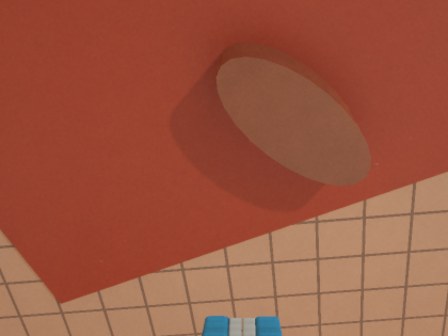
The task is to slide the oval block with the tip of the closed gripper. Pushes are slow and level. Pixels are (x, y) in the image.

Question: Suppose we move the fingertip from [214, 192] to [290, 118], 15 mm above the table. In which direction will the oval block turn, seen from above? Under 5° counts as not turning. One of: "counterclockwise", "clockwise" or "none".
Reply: none
